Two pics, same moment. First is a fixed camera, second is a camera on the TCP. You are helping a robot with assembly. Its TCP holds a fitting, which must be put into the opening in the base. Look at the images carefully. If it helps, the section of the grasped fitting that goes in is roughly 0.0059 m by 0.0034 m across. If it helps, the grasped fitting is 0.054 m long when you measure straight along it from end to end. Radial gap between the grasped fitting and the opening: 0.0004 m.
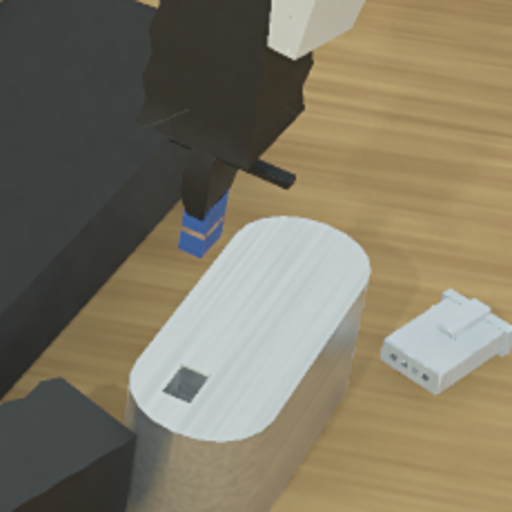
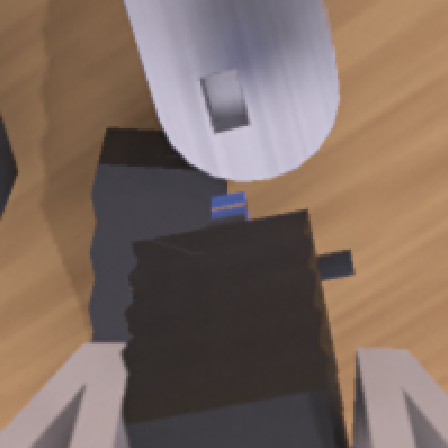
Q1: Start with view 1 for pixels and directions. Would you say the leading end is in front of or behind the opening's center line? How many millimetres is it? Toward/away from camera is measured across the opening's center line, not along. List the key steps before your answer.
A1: View 1: leading end at [199, 243], opening at [185, 383]
View 2: leading end at [233, 220], opening at [224, 102]
Let g be the gap along the axis, d the offset away from view 1's camera, and s the offset to the right in view 1
s ≈ -1.0 mm
In view 1 it looks 18.6 mm out along the axis: 0.76 g + 0.65 d = 18.6
In view 2 it looks 11.6 mm out along the axis: 0.28 g - 0.76 d - 0.58 s = 11.6
Solving: g = 28.0 mm, d = -4.2 mm
So: 4.2 mm in front

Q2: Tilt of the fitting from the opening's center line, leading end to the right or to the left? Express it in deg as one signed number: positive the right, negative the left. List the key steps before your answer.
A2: Leading end at [199, 243]
30 mm back along its center line: [229, 61]
If it were straight, that would be at [227, 56]
The difference has a component of 2.5 px to the right
At about 8.05 px/mm, that's 2.5 / 8.05 = 0.3 mm
Its back end leans asin(0.3 / 30) = 1° that way, so its leading end points to the left
So: -1

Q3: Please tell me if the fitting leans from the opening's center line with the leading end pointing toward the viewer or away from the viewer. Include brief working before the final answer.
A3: Leading end at [199, 243]
30 mm back along its center line: [229, 61]
If it were straight, that would be at [227, 56]
The difference has a component of 4.3 px toward the viewer
At about 4.21 px/mm, that's 4.3 / 4.21 = 1.0 mm
Its back end leans asin(1.0 / 30) = 2° that way, so its leading end points away from the viewer
So: Away

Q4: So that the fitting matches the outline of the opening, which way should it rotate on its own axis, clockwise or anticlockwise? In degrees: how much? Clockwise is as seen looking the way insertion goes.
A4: 4° anticlockwise

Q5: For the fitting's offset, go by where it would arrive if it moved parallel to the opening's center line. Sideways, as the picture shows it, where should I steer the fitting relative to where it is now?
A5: Further right
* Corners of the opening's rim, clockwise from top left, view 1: [181, 364], [208, 375], [189, 402], [161, 390]
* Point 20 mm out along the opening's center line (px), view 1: [202, 272]
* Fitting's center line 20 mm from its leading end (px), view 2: [236, 302]
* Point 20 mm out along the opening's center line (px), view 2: [221, 158]
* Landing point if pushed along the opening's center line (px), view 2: [236, 135]
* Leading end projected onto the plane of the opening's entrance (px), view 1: [175, 400]
